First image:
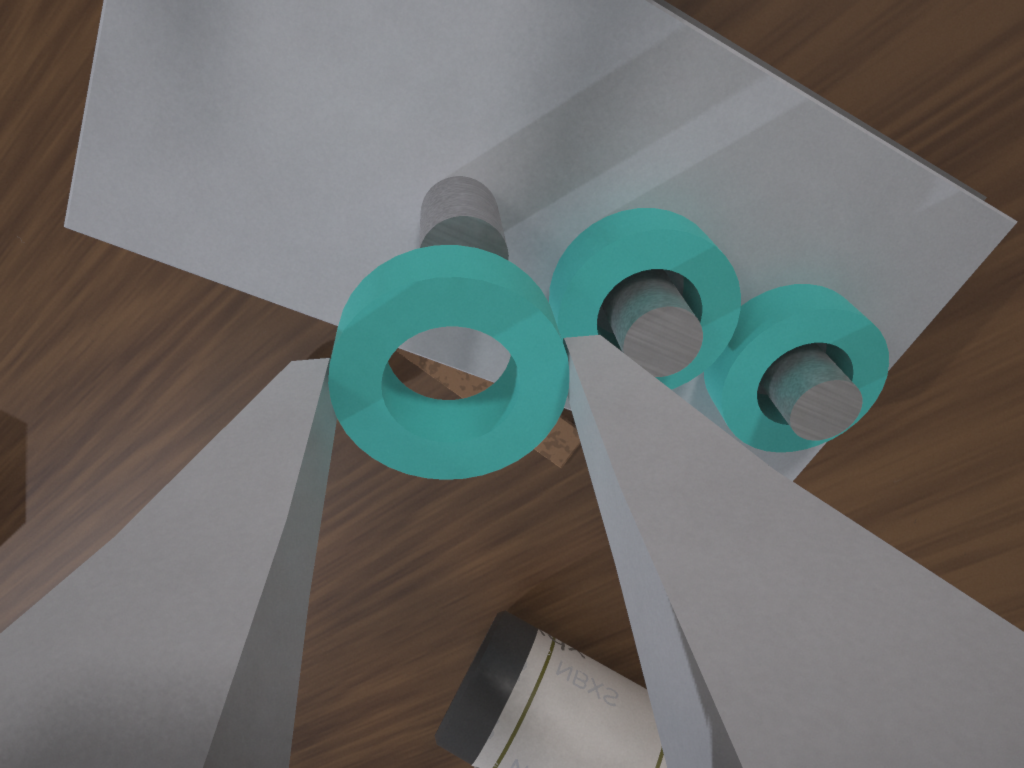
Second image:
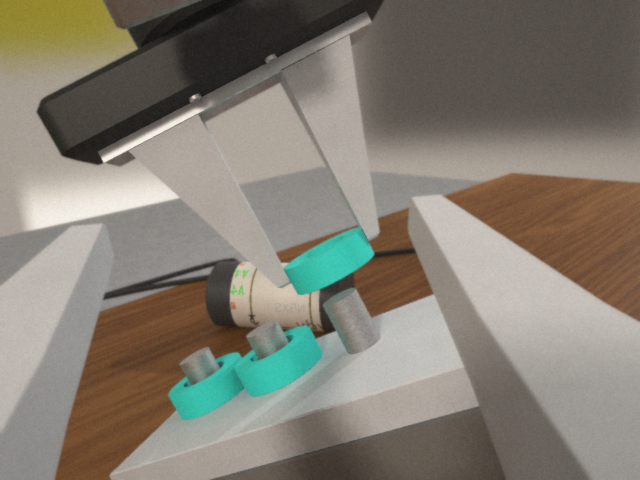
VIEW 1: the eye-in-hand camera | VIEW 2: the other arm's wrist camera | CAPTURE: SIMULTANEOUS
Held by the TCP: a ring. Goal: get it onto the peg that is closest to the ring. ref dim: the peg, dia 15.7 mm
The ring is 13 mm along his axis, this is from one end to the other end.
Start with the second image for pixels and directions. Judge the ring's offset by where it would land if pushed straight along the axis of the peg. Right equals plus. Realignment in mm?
-3.4 mm
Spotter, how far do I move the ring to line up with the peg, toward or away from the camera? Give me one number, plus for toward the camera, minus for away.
+13.3 mm
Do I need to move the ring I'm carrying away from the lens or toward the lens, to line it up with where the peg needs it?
I need to move it toward the lens.
